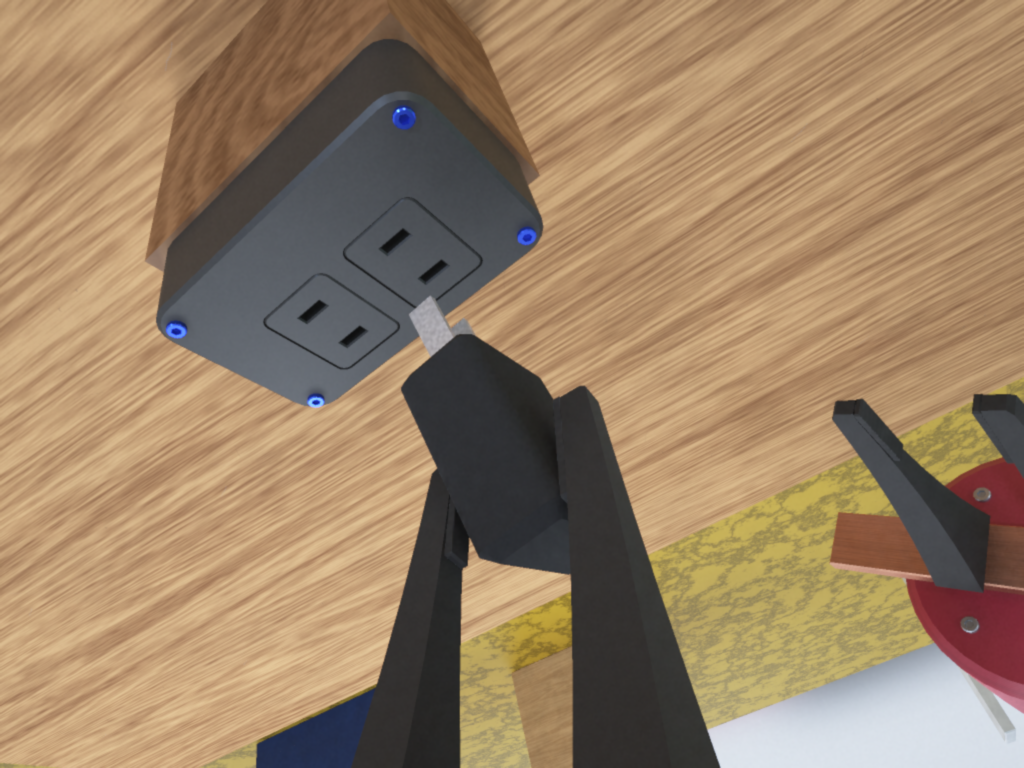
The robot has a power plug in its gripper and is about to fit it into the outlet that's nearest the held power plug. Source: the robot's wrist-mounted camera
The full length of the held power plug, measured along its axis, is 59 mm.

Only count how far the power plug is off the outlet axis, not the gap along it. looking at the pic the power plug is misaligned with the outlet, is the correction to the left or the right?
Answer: to the left
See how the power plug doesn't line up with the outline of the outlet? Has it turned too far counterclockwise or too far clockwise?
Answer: clockwise
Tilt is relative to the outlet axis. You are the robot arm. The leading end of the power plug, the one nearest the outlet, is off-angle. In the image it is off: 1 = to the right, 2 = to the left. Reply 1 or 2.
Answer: 2
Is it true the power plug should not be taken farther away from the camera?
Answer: Yes
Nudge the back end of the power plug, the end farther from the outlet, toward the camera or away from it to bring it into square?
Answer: Toward the camera
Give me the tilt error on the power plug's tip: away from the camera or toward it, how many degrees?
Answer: Toward the camera, 6.3°
